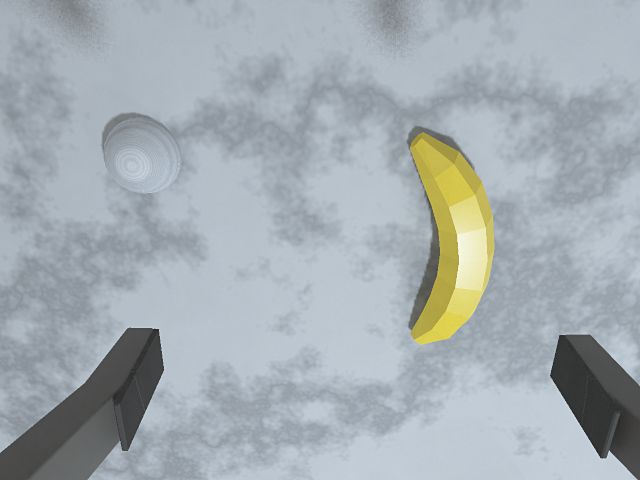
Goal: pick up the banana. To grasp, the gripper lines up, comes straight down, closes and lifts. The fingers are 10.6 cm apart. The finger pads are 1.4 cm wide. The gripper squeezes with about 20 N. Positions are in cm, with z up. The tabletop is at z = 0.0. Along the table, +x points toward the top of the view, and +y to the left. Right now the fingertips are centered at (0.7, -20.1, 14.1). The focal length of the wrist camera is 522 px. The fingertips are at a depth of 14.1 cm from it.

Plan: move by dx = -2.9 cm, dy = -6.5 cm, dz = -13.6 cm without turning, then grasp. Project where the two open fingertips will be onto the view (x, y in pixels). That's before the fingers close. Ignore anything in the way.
(364, 243) and (564, 246)

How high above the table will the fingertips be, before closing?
0.5 cm

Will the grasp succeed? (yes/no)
yes

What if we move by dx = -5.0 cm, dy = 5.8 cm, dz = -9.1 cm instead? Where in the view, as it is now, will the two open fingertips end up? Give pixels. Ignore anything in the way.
(107, 321) and (332, 324)

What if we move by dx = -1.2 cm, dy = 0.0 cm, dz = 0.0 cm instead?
(167, 385) and (546, 391)
